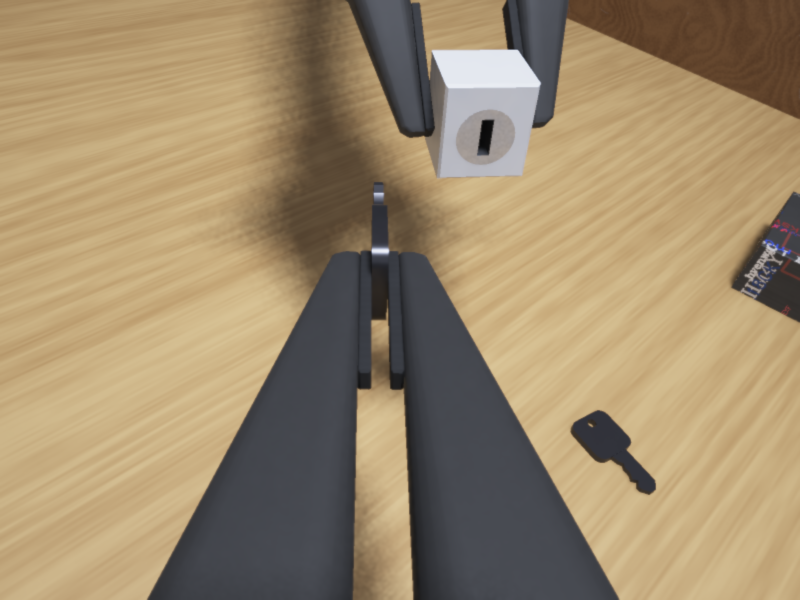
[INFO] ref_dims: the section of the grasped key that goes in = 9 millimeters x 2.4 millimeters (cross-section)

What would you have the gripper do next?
Swing the grasped key's rear end 4.2 degrees to the right, pivoting on its leading end. Move the grasped key 29.7 mm to the right and 4.7 mm toward the viewer. Then guide it straight in.
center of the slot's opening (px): (485, 137)
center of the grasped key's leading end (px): (378, 190)
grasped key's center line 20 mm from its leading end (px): (378, 235)
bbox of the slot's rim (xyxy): [476, 119, 494, 155]

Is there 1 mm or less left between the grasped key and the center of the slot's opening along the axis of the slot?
yes
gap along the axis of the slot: 0.2 mm
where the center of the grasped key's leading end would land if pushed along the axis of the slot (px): (378, 189)
